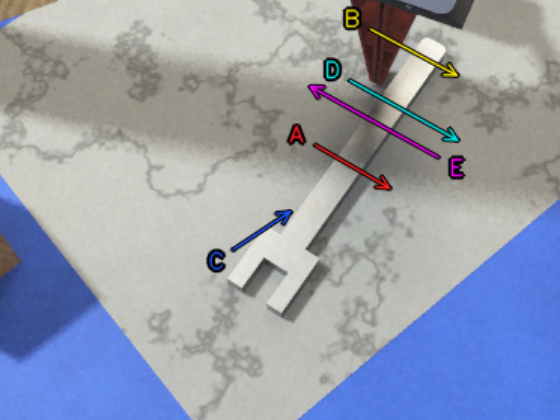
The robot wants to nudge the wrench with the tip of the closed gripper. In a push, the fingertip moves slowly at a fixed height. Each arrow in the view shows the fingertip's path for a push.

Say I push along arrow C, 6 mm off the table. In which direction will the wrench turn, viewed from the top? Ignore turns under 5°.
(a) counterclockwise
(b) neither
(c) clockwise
b

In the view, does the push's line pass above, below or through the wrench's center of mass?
Through it

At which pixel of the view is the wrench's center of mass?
(342, 176)

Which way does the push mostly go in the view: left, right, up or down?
right

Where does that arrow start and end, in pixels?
From (232, 249) to (289, 212)
